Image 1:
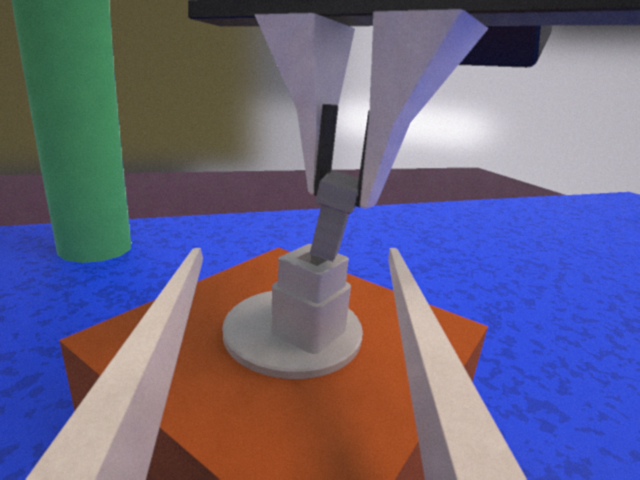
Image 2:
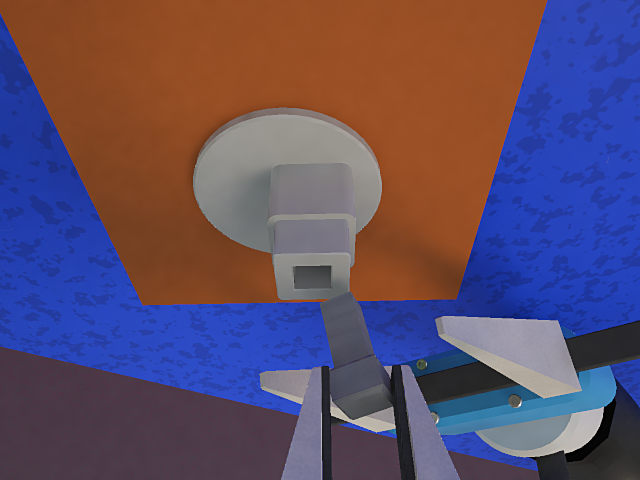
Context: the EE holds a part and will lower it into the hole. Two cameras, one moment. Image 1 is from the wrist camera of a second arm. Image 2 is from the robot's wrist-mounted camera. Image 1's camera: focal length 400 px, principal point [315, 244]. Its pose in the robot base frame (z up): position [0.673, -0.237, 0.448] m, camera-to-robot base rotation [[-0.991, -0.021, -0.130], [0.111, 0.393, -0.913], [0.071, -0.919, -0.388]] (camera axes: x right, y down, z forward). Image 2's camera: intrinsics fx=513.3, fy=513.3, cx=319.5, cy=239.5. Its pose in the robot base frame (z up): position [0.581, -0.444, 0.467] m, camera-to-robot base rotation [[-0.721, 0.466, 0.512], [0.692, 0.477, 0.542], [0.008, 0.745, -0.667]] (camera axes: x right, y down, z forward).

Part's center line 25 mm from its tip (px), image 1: [342, 185]
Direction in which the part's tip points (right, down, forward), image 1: [-0.21, 0.85, 0.48]
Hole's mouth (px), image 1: [314, 257]
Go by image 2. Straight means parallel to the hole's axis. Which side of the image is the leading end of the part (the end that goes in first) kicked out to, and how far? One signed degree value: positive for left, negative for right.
10°
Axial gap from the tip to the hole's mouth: 6 mm
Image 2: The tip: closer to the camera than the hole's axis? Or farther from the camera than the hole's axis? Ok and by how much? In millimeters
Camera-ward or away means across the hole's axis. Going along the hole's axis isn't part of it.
Farther, 4 mm
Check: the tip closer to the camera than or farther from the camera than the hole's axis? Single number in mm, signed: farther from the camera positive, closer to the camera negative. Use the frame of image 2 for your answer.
4
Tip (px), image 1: [324, 252]
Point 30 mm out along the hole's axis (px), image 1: [320, 176]
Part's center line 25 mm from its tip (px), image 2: [364, 396]
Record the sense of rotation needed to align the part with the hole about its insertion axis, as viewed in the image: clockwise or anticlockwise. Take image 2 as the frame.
clockwise
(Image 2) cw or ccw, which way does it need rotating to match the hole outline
cw
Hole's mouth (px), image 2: [312, 278]
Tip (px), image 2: [340, 305]
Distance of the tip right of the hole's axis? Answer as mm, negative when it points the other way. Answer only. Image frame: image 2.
7
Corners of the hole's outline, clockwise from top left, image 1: [295, 257], [311, 249], [332, 257], [317, 265]
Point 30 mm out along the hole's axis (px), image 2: [312, 388]
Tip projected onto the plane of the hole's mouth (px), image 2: [339, 287]
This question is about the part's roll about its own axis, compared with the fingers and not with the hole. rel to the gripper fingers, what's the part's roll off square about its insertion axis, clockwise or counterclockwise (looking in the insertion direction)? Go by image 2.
counterclockwise
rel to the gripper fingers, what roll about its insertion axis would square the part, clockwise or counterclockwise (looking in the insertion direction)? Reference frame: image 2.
clockwise
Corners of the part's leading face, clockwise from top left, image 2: [319, 303], [350, 291], [360, 307], [331, 318]
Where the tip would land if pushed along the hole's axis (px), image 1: [323, 266]
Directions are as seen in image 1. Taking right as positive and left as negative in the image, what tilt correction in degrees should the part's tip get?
8°
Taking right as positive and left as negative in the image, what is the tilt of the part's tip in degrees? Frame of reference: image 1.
-8°
